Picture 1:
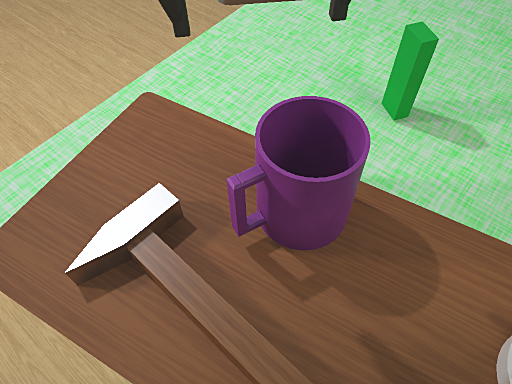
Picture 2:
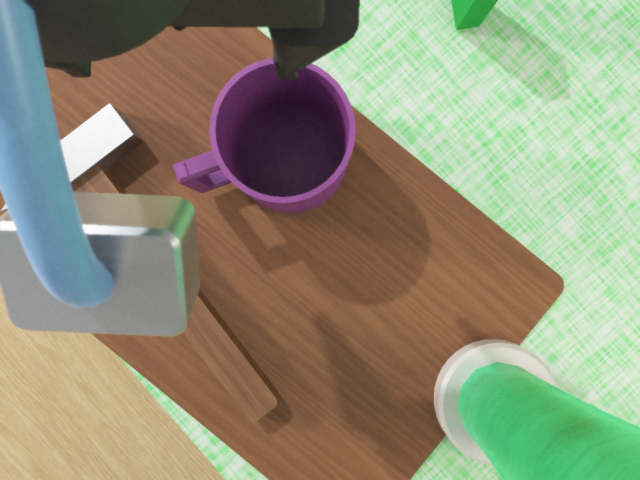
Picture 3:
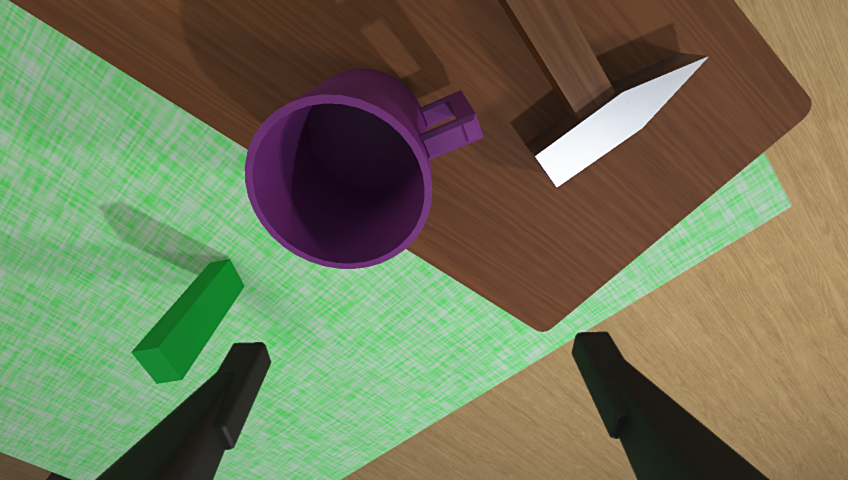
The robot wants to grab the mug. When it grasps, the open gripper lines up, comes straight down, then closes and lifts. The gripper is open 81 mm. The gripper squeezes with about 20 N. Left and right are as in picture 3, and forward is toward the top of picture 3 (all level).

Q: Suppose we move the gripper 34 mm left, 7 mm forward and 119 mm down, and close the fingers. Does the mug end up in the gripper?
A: No

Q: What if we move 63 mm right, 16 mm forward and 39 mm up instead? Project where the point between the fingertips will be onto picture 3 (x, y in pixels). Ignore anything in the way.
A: (817, 451)

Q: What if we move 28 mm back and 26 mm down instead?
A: (420, 352)

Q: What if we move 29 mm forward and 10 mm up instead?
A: (421, 279)

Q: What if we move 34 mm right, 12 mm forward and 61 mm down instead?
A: (508, 208)

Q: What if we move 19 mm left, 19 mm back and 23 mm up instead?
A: (343, 476)

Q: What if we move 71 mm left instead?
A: (154, 350)

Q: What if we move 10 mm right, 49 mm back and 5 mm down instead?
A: (451, 442)
